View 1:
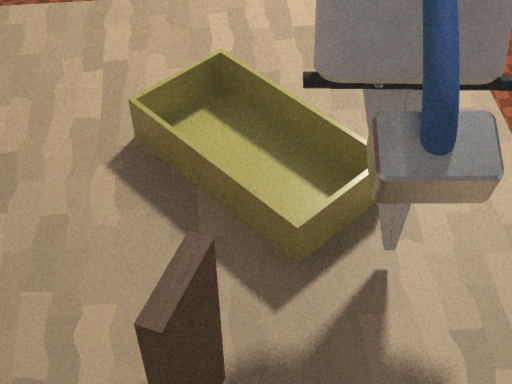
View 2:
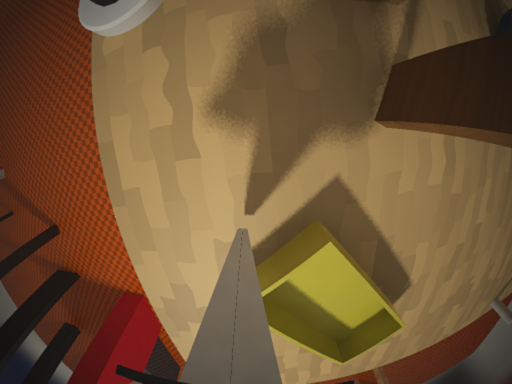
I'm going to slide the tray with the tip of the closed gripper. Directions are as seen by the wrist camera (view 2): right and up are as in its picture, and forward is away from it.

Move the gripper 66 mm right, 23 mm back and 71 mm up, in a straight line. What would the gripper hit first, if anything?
Nothing

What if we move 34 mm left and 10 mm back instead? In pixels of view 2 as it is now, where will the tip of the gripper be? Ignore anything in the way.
(194, 233)

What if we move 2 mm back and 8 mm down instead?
(242, 242)
